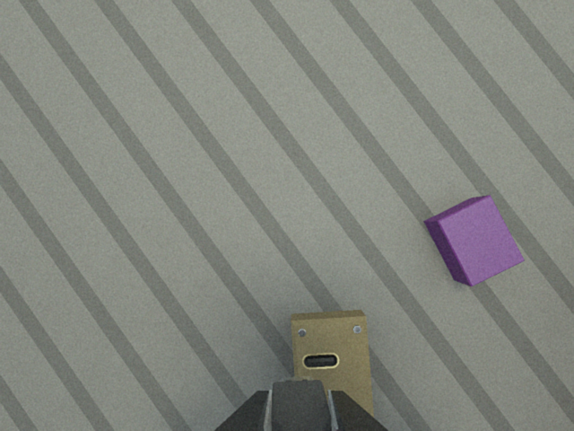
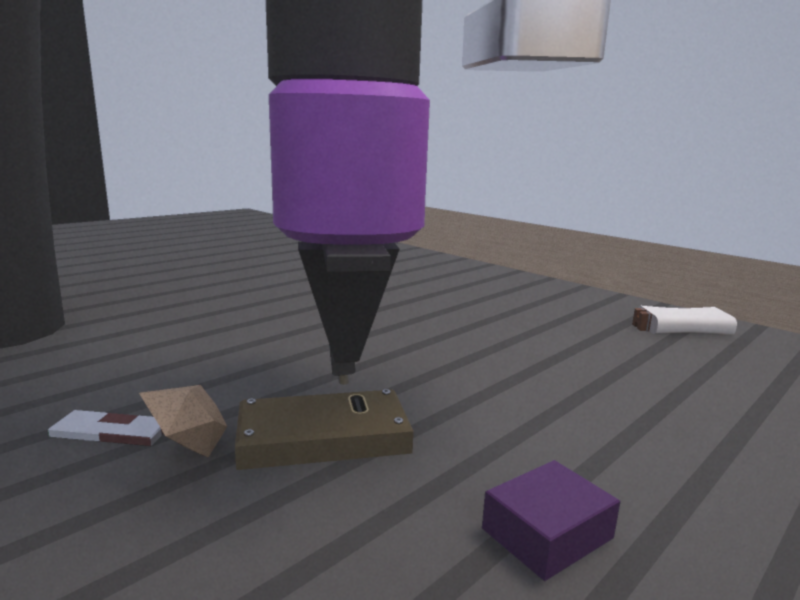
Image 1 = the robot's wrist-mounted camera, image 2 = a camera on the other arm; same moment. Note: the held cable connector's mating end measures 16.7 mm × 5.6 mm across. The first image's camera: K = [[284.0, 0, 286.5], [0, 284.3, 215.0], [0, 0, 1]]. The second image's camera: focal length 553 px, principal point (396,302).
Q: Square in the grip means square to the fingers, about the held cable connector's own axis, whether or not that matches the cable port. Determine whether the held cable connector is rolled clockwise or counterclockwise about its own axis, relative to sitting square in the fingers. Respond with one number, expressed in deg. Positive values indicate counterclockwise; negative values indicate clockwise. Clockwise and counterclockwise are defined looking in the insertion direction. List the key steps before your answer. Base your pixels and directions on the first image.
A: Across its tip, its midline runs from (279,382) to (313,381)
Square in the fingers, that would run from (279,382) to (313,381)
So it's rolled about 0°
Answer: 0

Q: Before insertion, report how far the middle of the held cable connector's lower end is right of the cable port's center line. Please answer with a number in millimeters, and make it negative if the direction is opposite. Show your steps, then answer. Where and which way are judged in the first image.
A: Tip at (296,382), cable port at (320,360)
Gap along the axis ≈ 8.4 mm
Pushed straight in, it lands at (296,372)
Its miss has a component of 25.2 px left
Scale that way ≈ 1.97 px/mm
Offset = 25.2 / 1.97 = 12.8 mm
Answer: -12.8

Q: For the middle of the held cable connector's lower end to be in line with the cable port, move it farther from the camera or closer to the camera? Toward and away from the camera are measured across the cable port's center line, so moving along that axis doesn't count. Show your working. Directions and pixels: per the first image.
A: The first image: tip at (296,382), cable port at (320,360)
The second image: tip at (343,376), cable port at (358,403)
Let g be the gap along the axis, d the offset away from the first image's camera, and s the offset to the right in the first image
s ≈ -12.8 mm
In the first image it looks 7.2 mm out along the axis: 0.44 g + 0.89 d + 0.08 s = 7.2
In the second image it looks 12.9 mm out along the axis: 0.88 g - 0.08 d - 0.46 s = 12.9
Solving: g = 8.4 mm, d = 5.1 mm
Answer: closer

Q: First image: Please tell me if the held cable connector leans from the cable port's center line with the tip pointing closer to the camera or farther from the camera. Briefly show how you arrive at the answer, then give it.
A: If it were straight, the held cable connector would be seen about 29° from end-on
It's seen about 34° from end-on
Its rear end leans 34 - 29 = 5° farther from the camera, so its tip points closer to the camera
Answer: closer

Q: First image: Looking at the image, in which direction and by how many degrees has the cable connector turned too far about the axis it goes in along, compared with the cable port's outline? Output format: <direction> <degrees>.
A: clockwise 3

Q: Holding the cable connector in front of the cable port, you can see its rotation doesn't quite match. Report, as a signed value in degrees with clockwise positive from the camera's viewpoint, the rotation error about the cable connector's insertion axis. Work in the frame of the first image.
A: +3 degrees

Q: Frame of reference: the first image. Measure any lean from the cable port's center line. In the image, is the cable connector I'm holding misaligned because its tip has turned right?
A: No

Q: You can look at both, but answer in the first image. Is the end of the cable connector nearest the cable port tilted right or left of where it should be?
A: left

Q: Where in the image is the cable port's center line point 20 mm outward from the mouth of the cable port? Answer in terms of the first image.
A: (324,383)

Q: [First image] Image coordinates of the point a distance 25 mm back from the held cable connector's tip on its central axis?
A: (301,423)

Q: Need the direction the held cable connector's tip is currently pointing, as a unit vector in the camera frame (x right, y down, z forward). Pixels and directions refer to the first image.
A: [-0.04, -0.06, 1.00]

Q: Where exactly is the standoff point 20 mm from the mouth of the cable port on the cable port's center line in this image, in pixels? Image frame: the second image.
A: (358,364)

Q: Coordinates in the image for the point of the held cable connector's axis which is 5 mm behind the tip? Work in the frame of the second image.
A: (342,367)

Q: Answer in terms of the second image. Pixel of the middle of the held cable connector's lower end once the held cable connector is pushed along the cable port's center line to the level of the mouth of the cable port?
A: (343,392)

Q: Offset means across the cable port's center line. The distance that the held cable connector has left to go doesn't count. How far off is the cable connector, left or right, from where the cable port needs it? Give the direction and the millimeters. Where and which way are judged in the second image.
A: 6.9 mm left

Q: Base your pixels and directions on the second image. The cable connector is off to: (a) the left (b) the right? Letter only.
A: a

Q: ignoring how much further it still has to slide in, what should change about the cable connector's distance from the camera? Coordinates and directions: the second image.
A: make it closer

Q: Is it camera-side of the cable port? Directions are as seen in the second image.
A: No.
